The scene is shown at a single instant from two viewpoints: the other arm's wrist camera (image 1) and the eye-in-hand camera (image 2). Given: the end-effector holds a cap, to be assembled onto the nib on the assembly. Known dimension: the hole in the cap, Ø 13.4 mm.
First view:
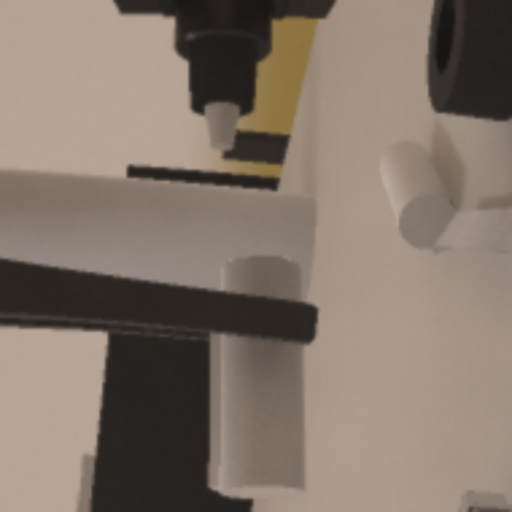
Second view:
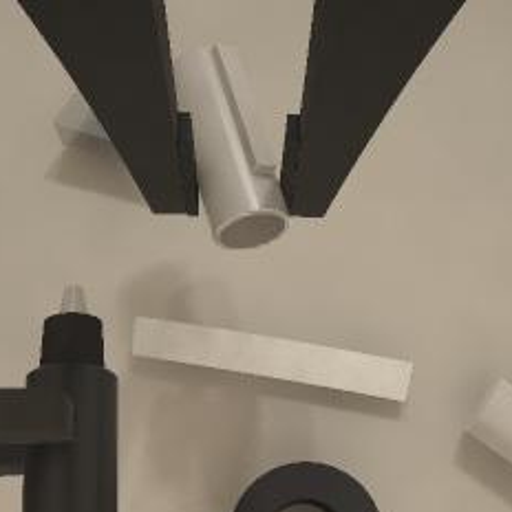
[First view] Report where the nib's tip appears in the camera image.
(221, 147)
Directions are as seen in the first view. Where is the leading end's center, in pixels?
(261, 269)
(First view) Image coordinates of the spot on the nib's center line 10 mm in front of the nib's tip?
(220, 205)
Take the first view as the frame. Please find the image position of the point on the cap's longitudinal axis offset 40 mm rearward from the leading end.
(263, 472)
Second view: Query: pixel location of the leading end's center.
(252, 231)
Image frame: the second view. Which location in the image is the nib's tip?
(74, 289)
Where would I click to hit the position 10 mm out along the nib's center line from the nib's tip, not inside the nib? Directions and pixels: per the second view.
(75, 241)
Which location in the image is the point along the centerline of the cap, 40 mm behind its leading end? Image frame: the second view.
(205, 82)
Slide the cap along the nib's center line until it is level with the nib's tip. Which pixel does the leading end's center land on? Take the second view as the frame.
(255, 298)
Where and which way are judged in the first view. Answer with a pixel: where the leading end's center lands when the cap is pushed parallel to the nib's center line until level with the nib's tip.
(262, 196)
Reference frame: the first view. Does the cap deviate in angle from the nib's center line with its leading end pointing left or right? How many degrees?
left, 1°
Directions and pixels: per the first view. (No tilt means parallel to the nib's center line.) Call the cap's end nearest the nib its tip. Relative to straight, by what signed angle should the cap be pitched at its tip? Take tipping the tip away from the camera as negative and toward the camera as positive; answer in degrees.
+12°
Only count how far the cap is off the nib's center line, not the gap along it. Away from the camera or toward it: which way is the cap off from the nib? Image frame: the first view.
away
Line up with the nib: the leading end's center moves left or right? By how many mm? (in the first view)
left, 7.5 mm
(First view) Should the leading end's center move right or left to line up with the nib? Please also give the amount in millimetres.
left, 7.5 mm
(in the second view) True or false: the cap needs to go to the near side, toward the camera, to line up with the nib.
True
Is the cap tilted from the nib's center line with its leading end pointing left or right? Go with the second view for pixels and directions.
right
